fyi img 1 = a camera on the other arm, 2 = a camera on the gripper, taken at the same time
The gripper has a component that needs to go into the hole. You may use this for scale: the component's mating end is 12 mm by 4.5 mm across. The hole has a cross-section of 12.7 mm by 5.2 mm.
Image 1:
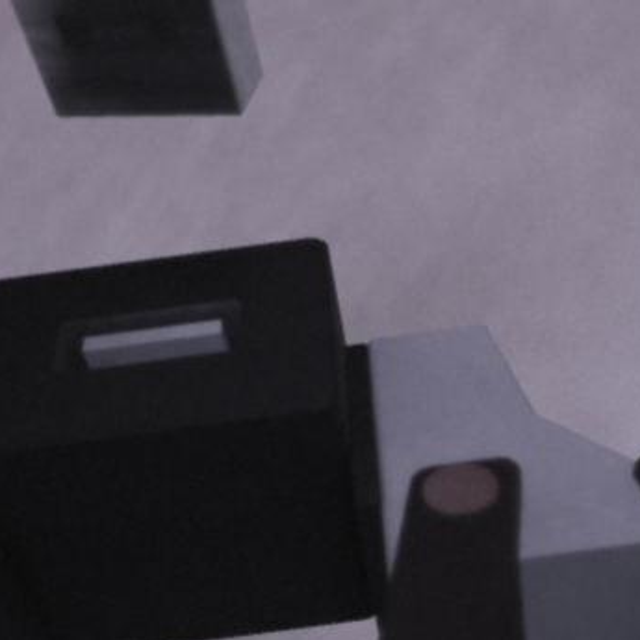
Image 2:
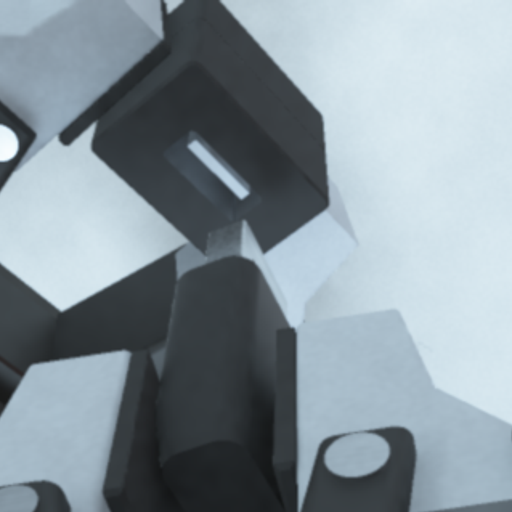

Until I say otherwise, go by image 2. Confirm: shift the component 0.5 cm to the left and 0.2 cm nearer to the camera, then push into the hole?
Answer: No. Swing the component's rear end 3° further from the camera, pivoting on its tip. Roll it 17° anticlockwise, as seen from its rear end. Then make that move, and slide it straight in.

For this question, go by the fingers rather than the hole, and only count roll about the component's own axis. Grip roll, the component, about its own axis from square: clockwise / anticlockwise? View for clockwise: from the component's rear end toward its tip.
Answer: anticlockwise
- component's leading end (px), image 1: (160, 98)
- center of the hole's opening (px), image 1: (148, 335)
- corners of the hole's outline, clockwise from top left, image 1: (60, 322), (240, 298), (240, 348), (52, 373)
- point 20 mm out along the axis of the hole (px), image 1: (59, 73)
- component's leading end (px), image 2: (249, 268)
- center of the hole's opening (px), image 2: (213, 177)
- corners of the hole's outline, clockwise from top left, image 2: (161, 154), (192, 128), (263, 200), (233, 223)
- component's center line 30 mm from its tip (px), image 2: (238, 437)
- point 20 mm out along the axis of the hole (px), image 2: (205, 268)
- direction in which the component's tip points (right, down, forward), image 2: [-0.08, -0.61, 0.79]
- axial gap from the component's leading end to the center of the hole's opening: 1.6 cm
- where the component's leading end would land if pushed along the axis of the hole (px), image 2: (251, 194)
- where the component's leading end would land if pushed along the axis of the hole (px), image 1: (218, 307)

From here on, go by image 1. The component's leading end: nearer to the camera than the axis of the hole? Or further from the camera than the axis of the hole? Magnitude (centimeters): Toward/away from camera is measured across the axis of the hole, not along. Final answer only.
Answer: further, 0.1 cm

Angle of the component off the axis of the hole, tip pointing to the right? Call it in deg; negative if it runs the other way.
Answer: 2

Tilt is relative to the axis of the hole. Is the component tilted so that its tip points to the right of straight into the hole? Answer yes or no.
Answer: yes
